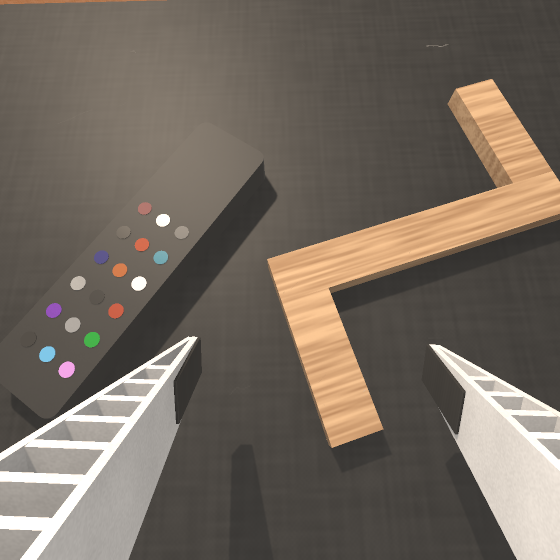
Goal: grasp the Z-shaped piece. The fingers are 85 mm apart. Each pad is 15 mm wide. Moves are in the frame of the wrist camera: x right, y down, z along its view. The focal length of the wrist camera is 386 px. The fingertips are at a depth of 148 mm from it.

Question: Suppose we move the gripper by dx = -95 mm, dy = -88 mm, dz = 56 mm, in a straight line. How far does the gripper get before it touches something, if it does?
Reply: About 121 mm

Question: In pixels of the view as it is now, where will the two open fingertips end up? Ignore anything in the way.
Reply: (43, 168) and (203, 172)

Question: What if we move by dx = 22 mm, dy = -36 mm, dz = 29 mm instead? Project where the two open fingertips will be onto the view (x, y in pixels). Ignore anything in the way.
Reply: (261, 264) and (447, 270)

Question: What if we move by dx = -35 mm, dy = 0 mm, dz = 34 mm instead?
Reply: (142, 341) and (322, 347)

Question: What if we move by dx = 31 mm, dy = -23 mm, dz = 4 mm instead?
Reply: (281, 295) and (498, 302)

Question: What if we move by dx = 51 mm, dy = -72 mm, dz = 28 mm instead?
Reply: (326, 186) and (514, 191)

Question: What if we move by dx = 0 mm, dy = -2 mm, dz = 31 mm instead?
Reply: (215, 338) and (398, 344)

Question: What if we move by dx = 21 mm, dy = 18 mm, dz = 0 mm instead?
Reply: (257, 401) and (480, 409)

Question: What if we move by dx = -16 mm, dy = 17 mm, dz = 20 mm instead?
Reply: (174, 385) and (370, 392)
